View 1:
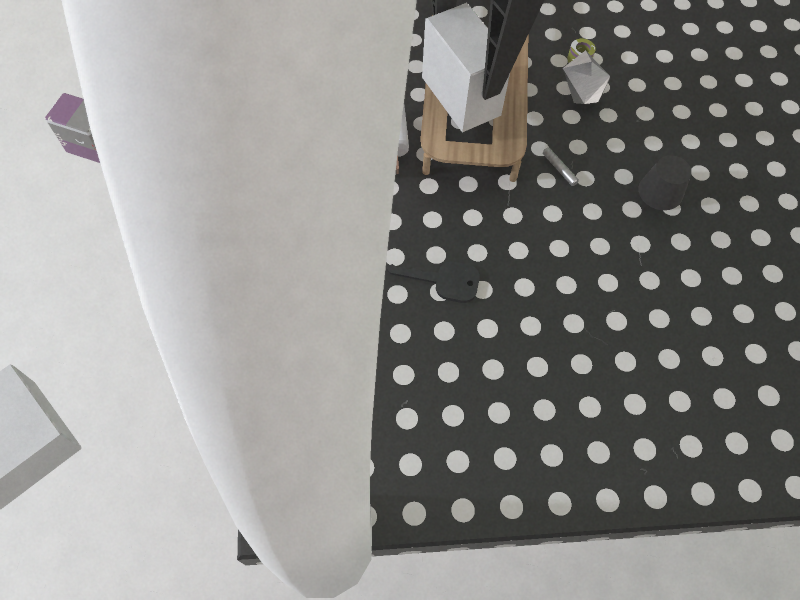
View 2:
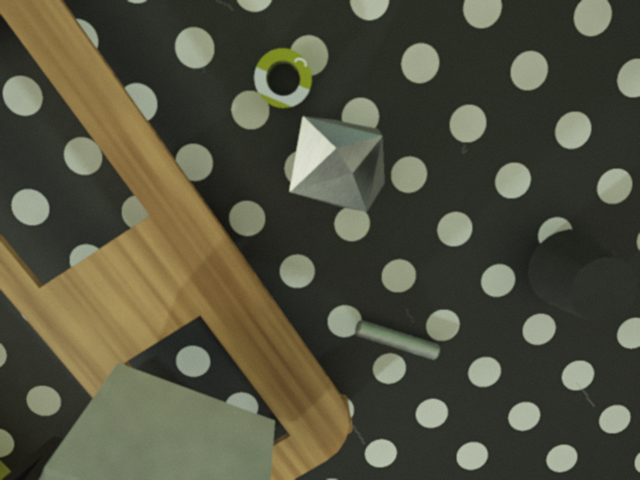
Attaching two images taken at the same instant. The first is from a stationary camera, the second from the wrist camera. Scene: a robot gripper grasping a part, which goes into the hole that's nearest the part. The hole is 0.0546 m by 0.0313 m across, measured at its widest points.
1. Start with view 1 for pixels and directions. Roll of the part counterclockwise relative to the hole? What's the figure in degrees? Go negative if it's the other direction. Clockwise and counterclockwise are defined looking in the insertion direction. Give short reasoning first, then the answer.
Across its leading end, its midline runs from (442, 104) to (478, 89)
Matched to the hole, that would run from (439, 95) to (481, 98)
So it's rolled about 34° counterclockwise
=> 34

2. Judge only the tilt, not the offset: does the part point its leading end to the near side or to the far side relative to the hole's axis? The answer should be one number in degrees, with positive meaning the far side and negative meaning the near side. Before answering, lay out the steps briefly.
Leading end at (460, 97)
50 mm back along its center line: (468, 39)
If it were straight, that would be at (468, 39)
The difference has a component of 0.2 px to the far side
At about 1.22 px/mm, that's 0.2 / 1.22 = 0.2 mm
Its rear end leans asin(0.2 / 50) = 0° that way
=> 0

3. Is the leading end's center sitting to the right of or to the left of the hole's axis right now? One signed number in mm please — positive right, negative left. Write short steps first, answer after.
Leading end at (460, 97), hole at (470, 110)
Gap along the axis ≈ 11.4 mm
Pushed straight in, it lands at (459, 108)
Its miss has a component of 11.6 px left
Scale that way ≈ 1.48 px/mm
Offset = 11.6 / 1.48 = 7.8 mm
=> -7.8
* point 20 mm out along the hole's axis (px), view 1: (473, 90)
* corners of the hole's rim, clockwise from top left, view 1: (450, 78), (495, 81), (492, 144), (445, 140)
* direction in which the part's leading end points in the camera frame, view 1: [-0.01, 0.44, 0.90]
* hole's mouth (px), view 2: (209, 400)
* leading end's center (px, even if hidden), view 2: (182, 428)
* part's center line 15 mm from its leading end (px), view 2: (171, 458)
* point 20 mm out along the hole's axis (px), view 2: (199, 434)
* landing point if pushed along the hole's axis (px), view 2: (189, 409)

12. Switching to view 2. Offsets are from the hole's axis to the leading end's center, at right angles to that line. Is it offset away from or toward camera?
Away
